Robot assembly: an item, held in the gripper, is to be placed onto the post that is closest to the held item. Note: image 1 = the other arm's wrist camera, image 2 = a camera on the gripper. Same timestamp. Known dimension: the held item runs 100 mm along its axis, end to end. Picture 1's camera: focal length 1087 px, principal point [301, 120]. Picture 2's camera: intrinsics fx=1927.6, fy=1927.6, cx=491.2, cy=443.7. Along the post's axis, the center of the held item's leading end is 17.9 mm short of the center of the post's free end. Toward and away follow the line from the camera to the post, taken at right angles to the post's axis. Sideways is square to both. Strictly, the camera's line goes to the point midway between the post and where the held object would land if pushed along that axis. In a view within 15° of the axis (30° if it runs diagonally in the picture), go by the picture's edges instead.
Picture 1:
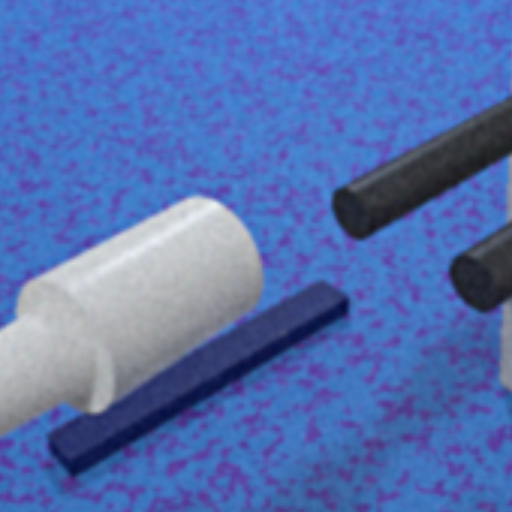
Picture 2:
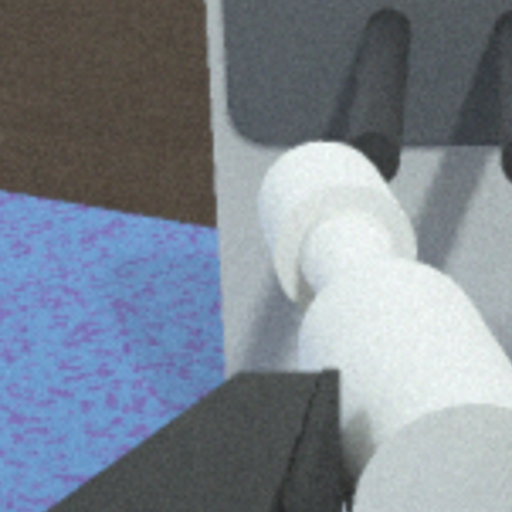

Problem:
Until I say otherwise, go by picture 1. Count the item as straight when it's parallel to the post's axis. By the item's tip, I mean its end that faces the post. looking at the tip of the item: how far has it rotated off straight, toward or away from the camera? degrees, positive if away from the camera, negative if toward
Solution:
+11°

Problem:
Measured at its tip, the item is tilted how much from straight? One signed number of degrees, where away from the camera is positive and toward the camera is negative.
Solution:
+11°

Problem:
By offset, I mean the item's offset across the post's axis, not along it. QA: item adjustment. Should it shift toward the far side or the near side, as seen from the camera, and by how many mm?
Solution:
Near side, 3.9 mm

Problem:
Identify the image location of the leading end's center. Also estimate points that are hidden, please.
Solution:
[216, 256]

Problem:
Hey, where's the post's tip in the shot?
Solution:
[350, 214]

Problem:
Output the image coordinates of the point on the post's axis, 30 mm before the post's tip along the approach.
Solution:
[159, 320]

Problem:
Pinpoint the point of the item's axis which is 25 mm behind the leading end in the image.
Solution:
[56, 351]

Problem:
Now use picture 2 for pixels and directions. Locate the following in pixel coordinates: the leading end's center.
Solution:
[322, 205]

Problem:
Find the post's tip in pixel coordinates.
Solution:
[371, 160]

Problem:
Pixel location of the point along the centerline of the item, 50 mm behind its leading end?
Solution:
[377, 320]

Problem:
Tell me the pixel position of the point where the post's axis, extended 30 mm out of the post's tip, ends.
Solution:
[360, 239]

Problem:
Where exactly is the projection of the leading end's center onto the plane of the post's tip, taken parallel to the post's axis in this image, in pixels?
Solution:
[331, 160]

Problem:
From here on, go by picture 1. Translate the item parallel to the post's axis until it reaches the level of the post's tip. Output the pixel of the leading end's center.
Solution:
[323, 199]

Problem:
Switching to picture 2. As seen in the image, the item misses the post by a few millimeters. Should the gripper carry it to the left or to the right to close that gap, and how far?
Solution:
To the right, 5.2 mm
